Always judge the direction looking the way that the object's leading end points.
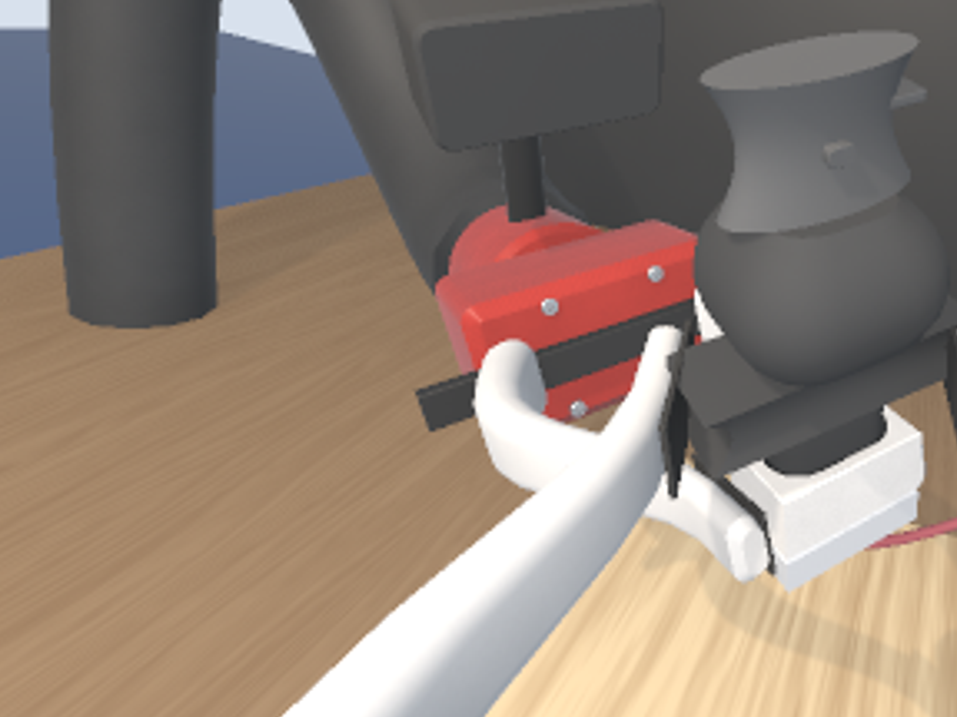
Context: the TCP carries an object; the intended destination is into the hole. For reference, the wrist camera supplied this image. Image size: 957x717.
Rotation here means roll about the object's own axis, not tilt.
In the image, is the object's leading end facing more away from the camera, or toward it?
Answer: away
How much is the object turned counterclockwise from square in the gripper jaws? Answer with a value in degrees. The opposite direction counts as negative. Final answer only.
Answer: 29
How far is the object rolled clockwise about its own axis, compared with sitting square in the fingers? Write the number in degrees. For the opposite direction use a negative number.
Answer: -29
